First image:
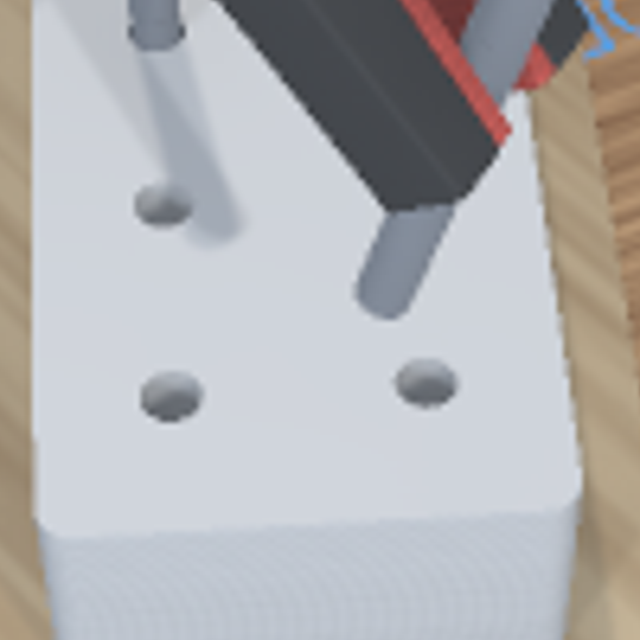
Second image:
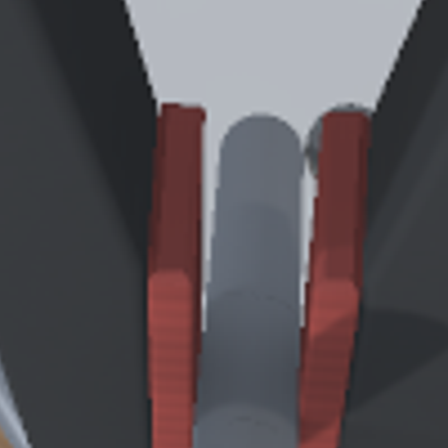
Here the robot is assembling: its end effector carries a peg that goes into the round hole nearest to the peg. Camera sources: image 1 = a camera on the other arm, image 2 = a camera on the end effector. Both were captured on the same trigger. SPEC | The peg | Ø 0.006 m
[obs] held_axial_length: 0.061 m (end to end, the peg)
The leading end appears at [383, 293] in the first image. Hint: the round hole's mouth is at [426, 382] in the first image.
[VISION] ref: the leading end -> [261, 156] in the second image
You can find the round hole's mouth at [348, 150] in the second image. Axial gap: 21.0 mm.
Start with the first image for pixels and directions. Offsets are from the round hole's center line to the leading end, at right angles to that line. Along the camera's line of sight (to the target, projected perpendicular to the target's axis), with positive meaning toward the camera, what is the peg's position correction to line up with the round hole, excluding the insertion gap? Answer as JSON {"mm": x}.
{"mm": -5.2}
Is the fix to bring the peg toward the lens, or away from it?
Away from the lens, 5.2 mm.
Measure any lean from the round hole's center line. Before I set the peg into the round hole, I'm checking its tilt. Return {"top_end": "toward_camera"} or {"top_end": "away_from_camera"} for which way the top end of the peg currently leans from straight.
{"top_end": "toward_camera"}
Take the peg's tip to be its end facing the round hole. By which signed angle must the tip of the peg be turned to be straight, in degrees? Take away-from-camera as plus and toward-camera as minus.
-7°
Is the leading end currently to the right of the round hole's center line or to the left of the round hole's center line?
left
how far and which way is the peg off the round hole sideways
4.7 mm left
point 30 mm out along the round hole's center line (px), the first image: [433, 195]
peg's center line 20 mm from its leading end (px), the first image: [433, 182]
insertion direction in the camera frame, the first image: [-0.02, 0.59, 0.81]
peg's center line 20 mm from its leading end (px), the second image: [254, 280]
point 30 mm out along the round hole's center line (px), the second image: [359, 206]
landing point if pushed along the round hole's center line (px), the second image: [263, 122]
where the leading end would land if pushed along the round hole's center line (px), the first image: [381, 420]
